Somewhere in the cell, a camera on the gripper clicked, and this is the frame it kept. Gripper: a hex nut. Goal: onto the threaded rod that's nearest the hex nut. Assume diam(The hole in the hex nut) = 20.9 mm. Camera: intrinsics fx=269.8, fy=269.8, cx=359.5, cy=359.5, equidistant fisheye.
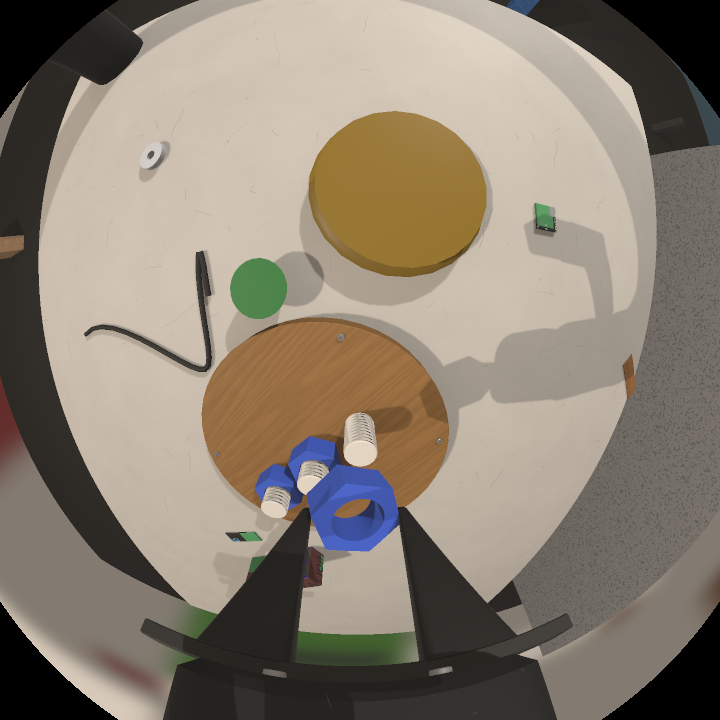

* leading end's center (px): (348, 499)
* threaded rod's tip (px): (360, 454)
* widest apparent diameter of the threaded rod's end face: 32 px
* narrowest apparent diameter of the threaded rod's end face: 24 px
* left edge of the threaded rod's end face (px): (344, 454)
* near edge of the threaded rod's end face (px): (360, 442)
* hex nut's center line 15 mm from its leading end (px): (357, 518)
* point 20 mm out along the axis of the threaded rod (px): (361, 478)
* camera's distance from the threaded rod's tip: 15.6 cm
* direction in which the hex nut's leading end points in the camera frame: [-0.26, -0.05, 0.96]
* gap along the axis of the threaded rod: 40.3 mm
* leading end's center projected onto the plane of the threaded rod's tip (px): (349, 445)

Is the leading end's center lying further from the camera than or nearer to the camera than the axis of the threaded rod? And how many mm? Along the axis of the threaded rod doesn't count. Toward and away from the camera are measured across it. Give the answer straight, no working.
nearer, 6.9 mm

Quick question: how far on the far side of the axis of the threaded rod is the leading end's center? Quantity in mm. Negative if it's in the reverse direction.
-6.9

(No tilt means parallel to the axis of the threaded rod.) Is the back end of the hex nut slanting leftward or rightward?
It slants rightward.

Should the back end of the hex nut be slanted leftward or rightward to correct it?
It should be slanted leftward.

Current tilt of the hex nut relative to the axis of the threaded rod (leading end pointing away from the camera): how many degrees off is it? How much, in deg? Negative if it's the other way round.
+16

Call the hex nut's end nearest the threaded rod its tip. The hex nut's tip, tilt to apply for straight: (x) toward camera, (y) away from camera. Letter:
x
